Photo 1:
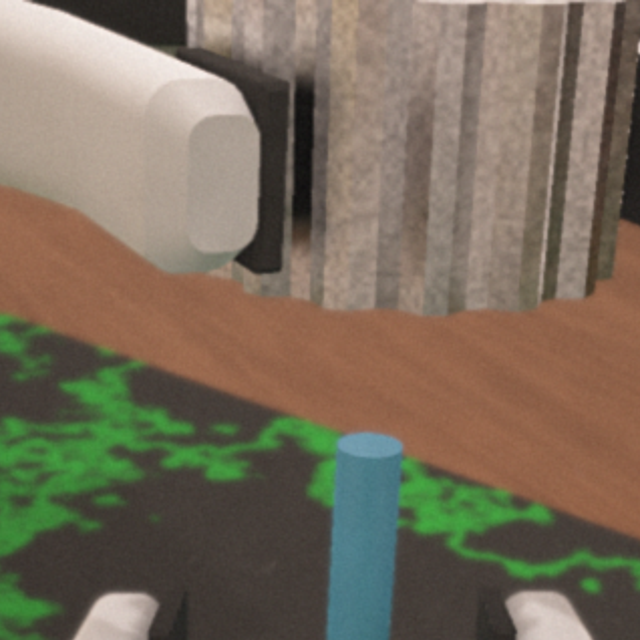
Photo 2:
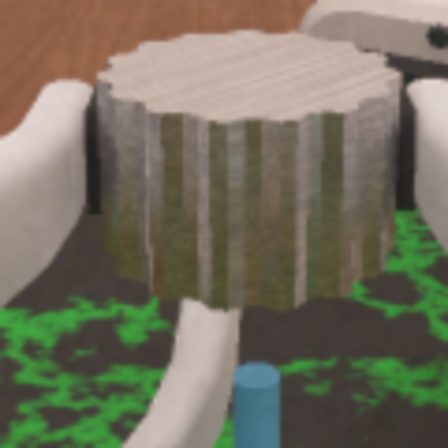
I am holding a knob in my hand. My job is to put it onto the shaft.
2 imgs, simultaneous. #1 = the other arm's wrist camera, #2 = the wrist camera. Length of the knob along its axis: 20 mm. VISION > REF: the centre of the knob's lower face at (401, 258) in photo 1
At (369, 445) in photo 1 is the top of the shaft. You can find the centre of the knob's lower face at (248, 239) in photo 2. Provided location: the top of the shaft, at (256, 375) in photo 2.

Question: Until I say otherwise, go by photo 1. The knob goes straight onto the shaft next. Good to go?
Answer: Not yet. Shift the knob 1.5 mm left and 0.9 mm away from the camera. Then slide it straight on.
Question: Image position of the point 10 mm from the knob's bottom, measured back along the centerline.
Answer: (407, 126)
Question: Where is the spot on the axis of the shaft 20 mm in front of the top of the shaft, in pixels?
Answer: (385, 204)
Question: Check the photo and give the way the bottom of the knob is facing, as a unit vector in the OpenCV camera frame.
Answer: [-0.03, 0.91, 0.41]
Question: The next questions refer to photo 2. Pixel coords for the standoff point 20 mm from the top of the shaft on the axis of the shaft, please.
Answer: (256, 212)
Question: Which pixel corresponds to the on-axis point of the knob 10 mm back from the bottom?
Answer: (248, 156)
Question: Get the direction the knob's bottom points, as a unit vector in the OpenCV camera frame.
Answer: [0.00, 0.96, 0.27]
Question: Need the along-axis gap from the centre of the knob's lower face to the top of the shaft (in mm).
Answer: 16.1
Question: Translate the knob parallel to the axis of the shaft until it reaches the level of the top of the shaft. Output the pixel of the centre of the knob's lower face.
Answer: (249, 368)
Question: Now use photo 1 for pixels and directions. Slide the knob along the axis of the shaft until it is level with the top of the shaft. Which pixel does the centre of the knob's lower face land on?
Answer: (387, 450)
